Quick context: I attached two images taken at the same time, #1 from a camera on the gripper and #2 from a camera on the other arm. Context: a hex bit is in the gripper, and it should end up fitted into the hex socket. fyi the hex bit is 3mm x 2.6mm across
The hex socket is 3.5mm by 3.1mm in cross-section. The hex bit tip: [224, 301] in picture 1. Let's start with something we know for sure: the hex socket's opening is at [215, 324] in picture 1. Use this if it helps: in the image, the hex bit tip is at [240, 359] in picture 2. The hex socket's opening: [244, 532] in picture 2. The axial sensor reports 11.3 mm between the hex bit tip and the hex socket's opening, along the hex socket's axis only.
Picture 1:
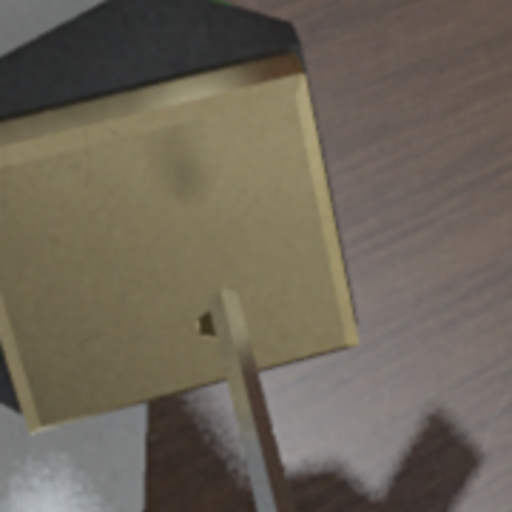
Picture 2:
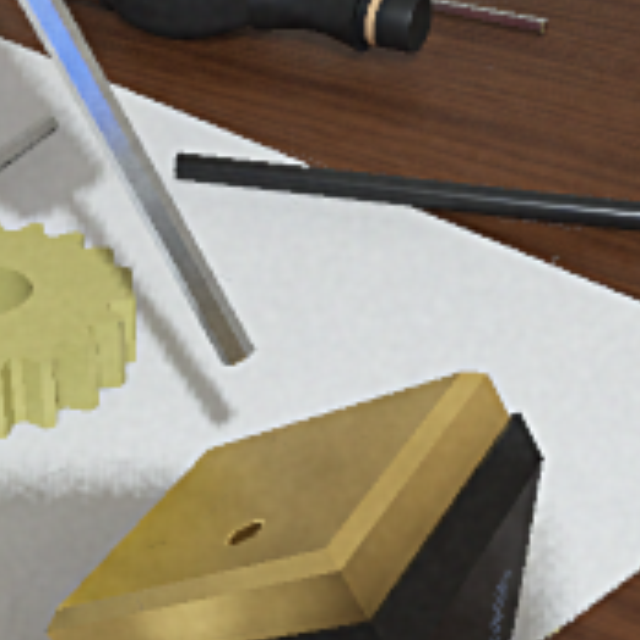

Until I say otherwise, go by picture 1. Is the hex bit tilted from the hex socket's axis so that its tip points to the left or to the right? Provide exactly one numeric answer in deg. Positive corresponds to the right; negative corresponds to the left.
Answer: 1
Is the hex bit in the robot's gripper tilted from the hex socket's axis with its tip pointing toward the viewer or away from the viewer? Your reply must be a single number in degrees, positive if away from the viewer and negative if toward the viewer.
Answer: 2
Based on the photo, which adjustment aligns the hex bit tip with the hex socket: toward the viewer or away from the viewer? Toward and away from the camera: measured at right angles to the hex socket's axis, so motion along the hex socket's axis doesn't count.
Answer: Away
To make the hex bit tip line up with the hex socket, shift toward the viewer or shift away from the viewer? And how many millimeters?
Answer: 9.4 mm away
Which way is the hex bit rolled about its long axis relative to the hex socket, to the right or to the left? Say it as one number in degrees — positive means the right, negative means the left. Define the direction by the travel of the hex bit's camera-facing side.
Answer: -2
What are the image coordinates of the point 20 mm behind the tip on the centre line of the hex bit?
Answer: [255, 425]
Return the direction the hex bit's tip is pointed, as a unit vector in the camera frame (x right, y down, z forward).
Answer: [-0.25, -0.41, 0.88]
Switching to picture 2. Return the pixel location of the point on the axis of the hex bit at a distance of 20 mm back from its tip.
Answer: [122, 146]
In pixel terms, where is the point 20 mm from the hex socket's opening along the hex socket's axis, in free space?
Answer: [122, 325]
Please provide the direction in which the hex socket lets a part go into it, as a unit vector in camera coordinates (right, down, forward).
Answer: [0.50, 0.82, 0.27]
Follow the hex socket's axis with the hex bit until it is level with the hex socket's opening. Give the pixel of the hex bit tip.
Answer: [303, 470]
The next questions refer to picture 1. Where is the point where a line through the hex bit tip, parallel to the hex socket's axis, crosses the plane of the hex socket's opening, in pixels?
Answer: [205, 238]
